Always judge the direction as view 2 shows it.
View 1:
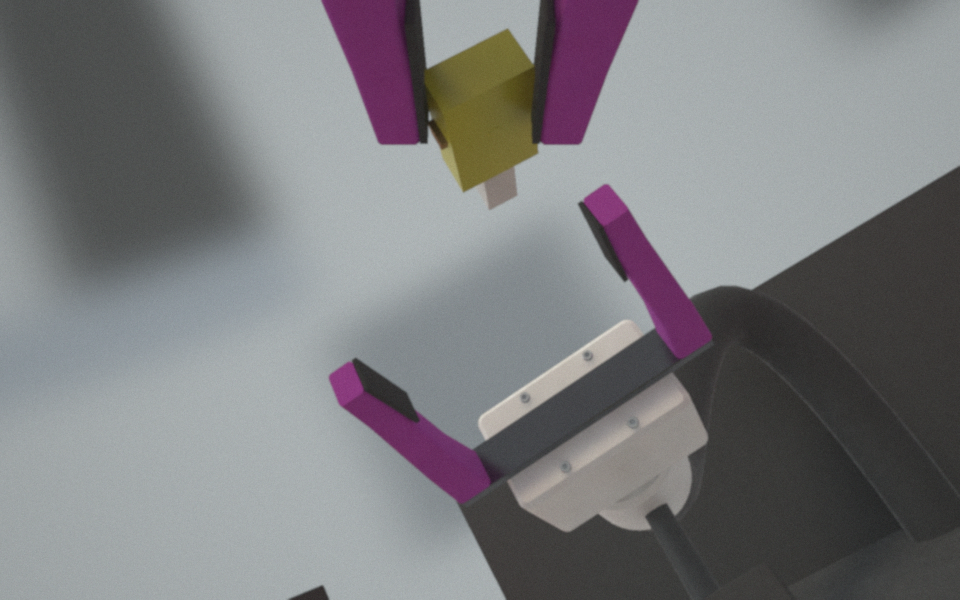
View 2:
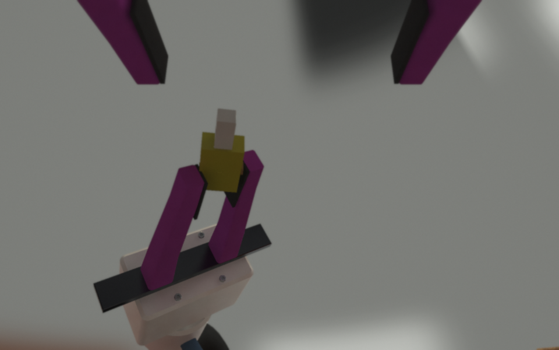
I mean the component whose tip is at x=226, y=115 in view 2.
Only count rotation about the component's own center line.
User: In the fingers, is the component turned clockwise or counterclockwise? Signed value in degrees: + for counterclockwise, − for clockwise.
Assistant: -28
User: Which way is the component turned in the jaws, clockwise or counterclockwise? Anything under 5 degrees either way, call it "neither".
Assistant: clockwise
